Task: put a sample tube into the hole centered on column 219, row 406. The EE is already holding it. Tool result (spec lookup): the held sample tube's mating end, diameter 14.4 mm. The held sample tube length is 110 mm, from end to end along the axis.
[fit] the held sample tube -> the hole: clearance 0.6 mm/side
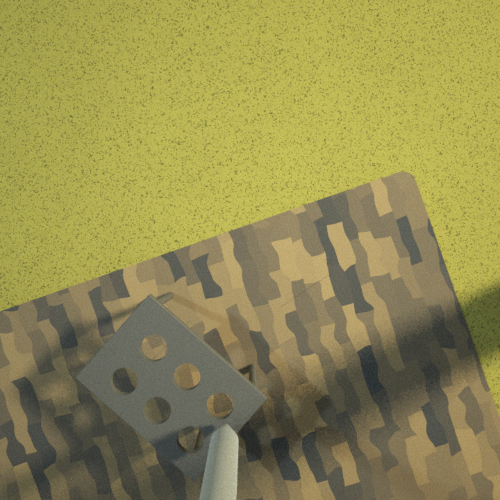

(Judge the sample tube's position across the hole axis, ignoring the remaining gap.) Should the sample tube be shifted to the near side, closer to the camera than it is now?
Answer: Yes
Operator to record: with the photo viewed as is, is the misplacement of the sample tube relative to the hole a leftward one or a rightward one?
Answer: Rightward
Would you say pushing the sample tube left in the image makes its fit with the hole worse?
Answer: No
